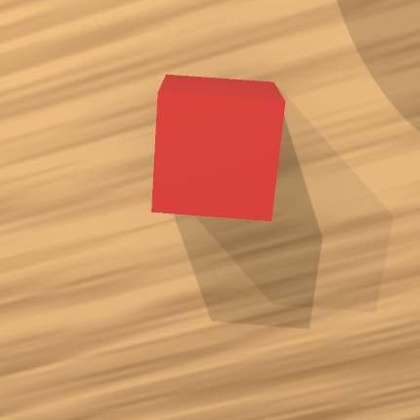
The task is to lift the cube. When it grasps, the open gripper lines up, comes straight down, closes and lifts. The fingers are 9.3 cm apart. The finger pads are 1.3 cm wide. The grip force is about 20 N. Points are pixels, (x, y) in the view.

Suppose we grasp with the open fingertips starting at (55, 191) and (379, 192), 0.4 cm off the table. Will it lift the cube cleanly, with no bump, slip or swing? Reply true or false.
true
